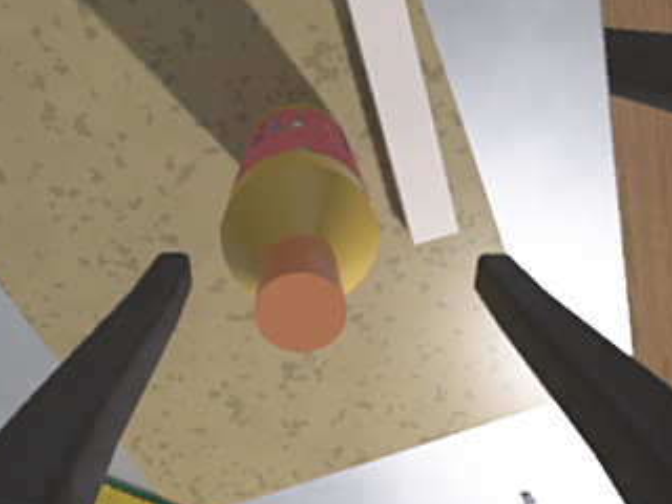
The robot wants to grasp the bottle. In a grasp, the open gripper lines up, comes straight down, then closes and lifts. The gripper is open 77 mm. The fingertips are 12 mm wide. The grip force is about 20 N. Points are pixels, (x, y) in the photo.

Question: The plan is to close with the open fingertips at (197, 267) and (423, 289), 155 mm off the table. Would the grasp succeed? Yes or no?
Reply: Yes
